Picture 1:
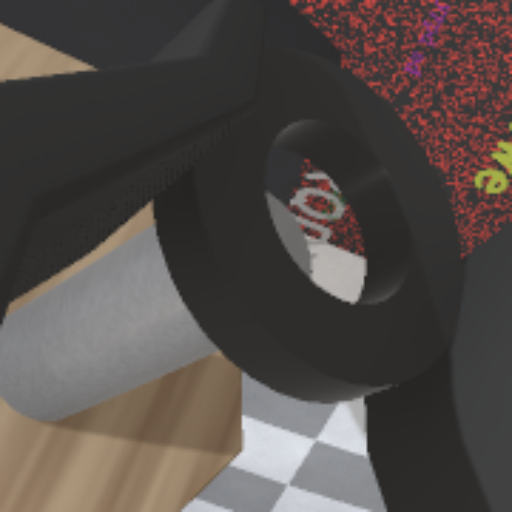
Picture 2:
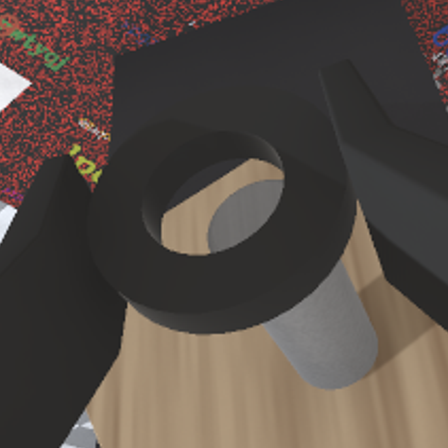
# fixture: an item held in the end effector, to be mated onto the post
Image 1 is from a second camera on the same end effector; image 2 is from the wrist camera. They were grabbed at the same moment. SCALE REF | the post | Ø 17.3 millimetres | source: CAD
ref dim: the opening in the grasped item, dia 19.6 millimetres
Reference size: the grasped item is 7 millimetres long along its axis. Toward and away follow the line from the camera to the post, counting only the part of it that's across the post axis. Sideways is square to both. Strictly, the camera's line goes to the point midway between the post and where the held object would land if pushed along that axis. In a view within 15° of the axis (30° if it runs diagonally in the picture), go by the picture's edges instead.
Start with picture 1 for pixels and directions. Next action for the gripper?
Move the item 1 mm toward the top of the picture and 5 mm further from the camera. Then slide it straight on.
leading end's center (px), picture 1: [296, 233]
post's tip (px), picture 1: [262, 244]
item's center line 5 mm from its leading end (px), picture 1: [330, 216]
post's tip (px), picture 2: [258, 220]
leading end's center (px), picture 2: [227, 216]
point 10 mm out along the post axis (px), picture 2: [236, 182]
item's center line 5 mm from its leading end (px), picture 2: [215, 196]
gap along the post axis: 9 mm
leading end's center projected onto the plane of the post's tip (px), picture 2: [249, 250]
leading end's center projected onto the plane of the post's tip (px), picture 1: [238, 266]
